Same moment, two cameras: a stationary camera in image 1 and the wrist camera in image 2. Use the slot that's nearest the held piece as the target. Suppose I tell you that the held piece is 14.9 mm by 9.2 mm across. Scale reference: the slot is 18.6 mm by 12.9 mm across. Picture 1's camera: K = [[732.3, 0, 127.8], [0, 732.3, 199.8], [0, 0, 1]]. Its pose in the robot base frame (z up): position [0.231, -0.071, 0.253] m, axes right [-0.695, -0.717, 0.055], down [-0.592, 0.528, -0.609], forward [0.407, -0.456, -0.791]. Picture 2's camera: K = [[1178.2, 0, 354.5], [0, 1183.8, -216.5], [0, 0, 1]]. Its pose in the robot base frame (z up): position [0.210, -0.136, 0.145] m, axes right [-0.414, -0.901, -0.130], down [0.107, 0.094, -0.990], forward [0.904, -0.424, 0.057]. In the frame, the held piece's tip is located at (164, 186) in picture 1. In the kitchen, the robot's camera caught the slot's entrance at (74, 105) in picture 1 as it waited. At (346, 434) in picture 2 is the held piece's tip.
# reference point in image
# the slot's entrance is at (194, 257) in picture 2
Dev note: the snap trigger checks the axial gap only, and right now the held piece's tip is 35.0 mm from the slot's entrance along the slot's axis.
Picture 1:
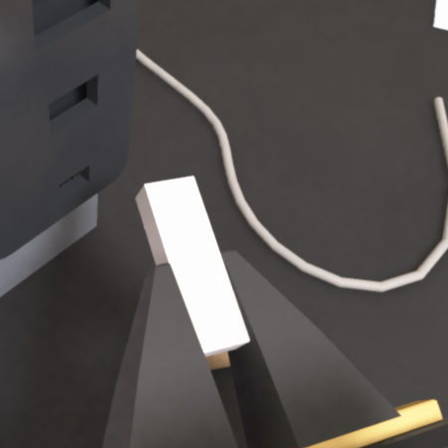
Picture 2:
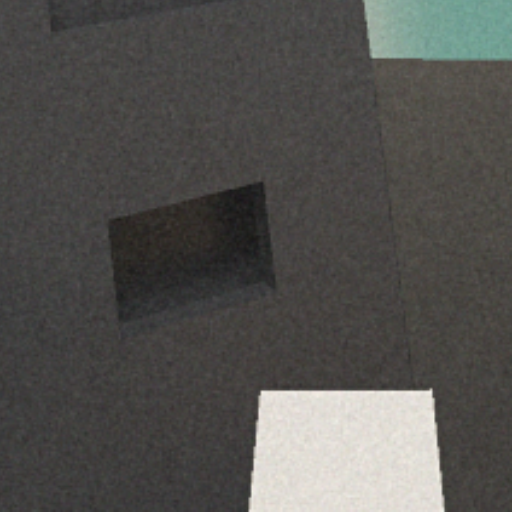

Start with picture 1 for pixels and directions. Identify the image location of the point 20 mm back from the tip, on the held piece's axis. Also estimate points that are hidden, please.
(185, 253)
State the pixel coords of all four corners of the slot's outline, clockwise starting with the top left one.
(48, 104), (98, 74), (97, 106), (50, 135)
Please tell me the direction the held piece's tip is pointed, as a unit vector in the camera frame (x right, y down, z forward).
[-0.28, -0.91, 0.32]
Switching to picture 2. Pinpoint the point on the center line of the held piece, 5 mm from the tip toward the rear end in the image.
(346, 479)
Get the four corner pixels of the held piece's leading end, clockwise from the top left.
(260, 389), (431, 388), (430, 477), (262, 478)
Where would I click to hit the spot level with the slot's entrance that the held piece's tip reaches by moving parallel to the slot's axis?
(222, 314)
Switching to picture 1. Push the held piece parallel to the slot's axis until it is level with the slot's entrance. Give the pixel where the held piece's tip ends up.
(80, 118)
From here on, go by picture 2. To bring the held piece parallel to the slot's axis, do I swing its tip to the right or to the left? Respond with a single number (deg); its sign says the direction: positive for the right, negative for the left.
-22
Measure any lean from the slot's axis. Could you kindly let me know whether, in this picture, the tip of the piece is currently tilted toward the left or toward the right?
The tip is tilted toward the right.
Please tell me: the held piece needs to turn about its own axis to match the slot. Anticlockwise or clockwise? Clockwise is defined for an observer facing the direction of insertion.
Anticlockwise
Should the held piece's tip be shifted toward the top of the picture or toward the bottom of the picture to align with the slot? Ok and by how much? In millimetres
6.6 mm up
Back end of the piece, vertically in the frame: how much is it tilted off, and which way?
20°, down
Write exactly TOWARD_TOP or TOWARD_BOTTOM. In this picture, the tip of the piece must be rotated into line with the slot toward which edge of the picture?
TOWARD_BOTTOM
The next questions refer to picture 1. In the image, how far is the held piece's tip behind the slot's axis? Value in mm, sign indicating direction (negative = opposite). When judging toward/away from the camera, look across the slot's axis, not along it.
7.2
